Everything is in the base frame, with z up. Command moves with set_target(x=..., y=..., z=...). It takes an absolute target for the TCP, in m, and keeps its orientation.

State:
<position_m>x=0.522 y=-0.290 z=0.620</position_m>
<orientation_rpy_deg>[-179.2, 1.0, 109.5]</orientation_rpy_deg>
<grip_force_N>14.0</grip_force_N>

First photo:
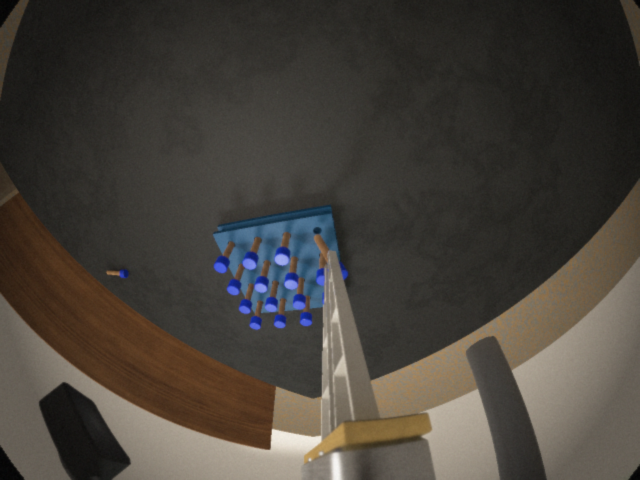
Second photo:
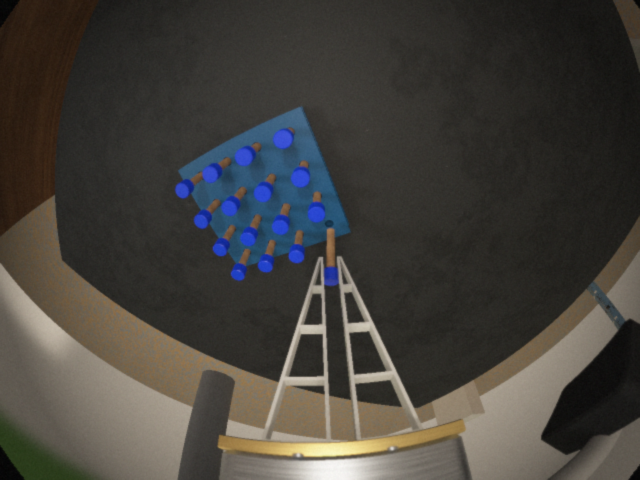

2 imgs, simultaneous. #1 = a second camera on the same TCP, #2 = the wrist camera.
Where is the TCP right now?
x=0.522 y=-0.290 z=0.620
